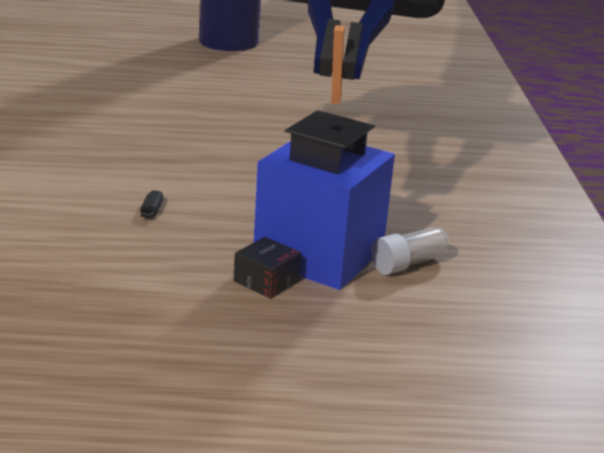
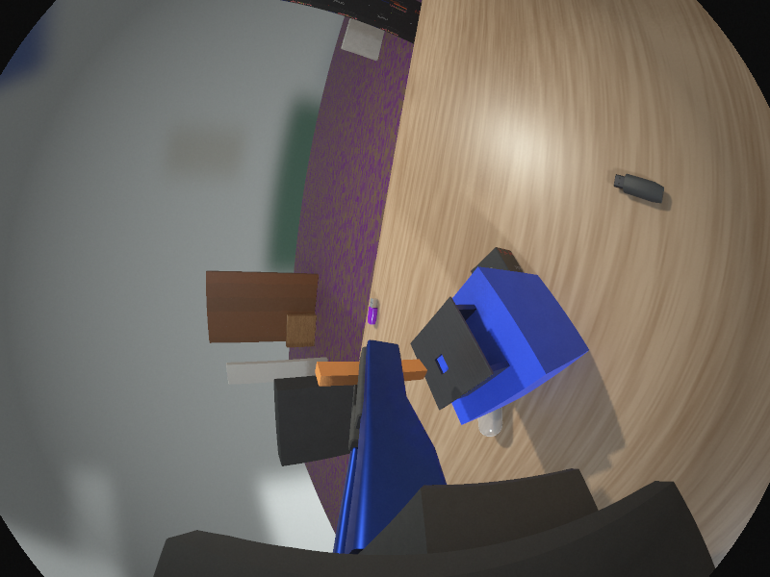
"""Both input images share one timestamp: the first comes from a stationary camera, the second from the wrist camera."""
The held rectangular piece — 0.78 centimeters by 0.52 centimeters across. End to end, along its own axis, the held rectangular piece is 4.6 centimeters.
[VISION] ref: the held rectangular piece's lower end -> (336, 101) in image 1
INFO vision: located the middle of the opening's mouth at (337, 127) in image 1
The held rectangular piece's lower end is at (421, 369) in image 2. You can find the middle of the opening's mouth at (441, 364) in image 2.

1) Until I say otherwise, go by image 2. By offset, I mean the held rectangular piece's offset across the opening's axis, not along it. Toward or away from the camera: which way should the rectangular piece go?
Away from the camera
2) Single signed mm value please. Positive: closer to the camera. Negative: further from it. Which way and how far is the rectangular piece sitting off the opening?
4
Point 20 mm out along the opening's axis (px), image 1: (340, 96)
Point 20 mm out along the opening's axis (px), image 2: (408, 370)
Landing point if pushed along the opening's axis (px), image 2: (447, 364)
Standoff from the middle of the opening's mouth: 16 mm
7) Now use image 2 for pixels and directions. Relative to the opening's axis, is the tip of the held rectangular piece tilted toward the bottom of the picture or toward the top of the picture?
Down
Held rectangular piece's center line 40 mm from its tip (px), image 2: (332, 373)
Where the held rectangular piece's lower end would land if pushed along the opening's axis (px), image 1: (334, 125)
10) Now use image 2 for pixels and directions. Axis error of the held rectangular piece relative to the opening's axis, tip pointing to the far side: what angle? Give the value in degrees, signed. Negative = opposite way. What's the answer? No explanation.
-2
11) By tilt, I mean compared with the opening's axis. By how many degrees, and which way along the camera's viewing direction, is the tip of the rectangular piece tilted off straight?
2° toward the camera
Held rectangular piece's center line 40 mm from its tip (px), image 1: (339, 37)
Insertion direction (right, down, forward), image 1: [-0.07, 0.88, 0.47]
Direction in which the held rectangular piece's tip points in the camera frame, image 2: [0.90, 0.08, 0.43]
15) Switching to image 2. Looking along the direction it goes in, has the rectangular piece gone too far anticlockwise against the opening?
Yes
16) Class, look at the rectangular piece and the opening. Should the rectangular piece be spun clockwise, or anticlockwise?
clockwise
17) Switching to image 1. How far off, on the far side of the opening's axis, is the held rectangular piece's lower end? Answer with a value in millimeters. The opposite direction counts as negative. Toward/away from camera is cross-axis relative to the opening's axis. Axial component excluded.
3
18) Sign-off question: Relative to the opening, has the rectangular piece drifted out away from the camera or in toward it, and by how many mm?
Out away from the camera, 3 mm
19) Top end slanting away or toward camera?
toward
